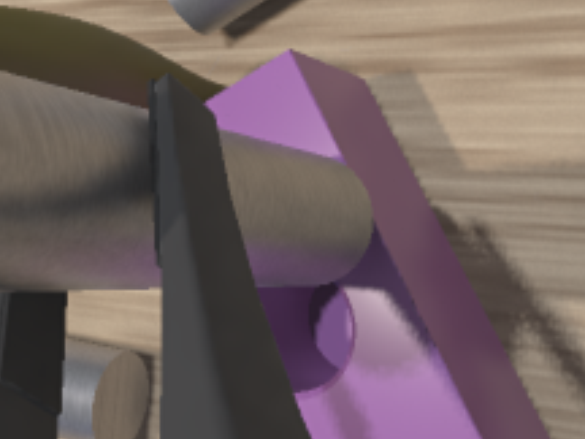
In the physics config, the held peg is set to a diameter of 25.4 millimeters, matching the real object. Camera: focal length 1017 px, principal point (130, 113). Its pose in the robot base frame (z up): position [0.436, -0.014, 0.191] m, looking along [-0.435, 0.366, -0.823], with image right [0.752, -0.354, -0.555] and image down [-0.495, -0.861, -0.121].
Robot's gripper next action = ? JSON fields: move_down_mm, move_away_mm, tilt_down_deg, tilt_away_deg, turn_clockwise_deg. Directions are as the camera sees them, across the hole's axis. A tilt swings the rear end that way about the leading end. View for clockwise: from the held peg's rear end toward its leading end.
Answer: {"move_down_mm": 20.7, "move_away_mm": 8.6, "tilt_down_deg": 1, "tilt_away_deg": 1, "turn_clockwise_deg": 0}

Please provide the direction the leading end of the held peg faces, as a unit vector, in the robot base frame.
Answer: [-0.02, 0.00, -1.00]

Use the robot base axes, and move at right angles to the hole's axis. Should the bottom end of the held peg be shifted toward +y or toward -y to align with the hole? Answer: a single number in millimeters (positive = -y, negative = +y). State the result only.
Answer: +15

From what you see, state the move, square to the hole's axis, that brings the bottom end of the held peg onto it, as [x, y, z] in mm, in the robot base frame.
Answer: [-16.3, -15.5, 0.0]

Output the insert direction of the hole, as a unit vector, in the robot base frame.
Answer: [0.00, 0.00, -1.00]

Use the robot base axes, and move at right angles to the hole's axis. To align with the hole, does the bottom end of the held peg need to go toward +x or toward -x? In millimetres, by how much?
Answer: -x, 16 mm

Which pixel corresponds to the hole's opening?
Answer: (287, 326)

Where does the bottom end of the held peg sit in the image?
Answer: (309, 219)

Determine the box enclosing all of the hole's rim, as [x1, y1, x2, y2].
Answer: [230, 261, 348, 393]

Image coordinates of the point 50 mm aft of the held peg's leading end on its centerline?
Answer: (181, 204)

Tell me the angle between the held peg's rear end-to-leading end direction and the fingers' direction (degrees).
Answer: 54°

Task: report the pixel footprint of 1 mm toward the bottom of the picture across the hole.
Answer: 5.1

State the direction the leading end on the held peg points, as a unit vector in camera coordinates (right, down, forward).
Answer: [0.54, 0.13, 0.83]

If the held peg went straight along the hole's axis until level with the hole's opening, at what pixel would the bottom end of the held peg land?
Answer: (322, 220)

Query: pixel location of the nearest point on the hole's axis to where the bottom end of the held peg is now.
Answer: (273, 328)
